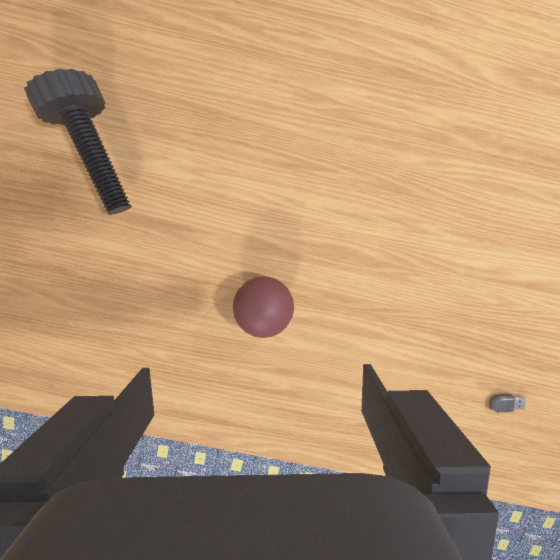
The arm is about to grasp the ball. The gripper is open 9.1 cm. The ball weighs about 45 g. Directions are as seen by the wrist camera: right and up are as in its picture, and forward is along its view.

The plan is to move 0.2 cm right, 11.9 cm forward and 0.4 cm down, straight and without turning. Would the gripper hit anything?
No

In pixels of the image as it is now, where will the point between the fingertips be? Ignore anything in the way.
[269, 343]

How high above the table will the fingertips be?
4.7 cm

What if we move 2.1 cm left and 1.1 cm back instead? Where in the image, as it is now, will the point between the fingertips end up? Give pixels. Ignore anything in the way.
[203, 399]

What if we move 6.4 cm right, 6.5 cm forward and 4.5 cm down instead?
[365, 425]

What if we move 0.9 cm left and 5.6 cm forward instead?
[249, 358]

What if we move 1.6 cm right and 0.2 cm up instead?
[295, 385]
